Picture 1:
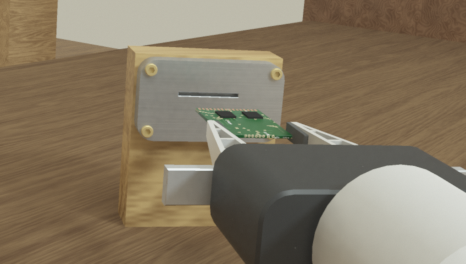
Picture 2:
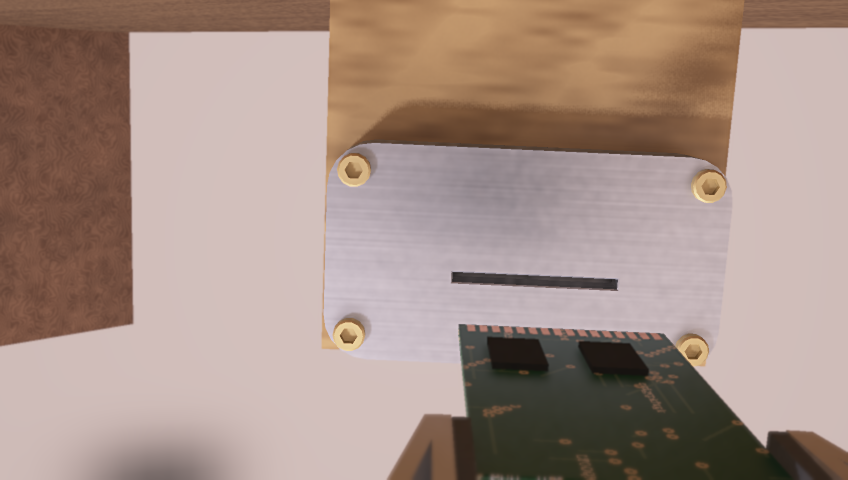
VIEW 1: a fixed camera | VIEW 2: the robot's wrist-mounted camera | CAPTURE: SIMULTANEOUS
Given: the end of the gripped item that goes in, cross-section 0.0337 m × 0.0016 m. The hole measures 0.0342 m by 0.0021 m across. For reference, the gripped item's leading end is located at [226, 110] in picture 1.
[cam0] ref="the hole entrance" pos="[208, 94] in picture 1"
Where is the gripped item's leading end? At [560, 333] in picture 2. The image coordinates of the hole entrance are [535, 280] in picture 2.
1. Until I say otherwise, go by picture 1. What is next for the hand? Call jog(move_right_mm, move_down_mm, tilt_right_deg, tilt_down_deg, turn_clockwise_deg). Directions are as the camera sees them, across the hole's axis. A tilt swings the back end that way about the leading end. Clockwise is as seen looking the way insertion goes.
jog(-0.2, 0.0, 0, 0, 0)
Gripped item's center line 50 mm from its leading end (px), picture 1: [254, 133]
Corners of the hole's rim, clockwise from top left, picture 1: [178, 92], [238, 93], [238, 97], [178, 95]
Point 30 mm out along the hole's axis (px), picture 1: [222, 106]
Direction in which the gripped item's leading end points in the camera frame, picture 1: [-0.27, -0.24, 0.93]
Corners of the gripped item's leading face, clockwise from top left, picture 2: [458, 323], [663, 333], [662, 342], [457, 332]
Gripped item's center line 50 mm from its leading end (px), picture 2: [625, 463]
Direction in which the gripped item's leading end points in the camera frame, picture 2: [0.01, -0.18, 0.98]
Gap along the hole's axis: 38.3 mm
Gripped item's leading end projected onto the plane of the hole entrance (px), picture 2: [534, 280]
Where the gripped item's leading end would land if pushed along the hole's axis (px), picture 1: [209, 94]
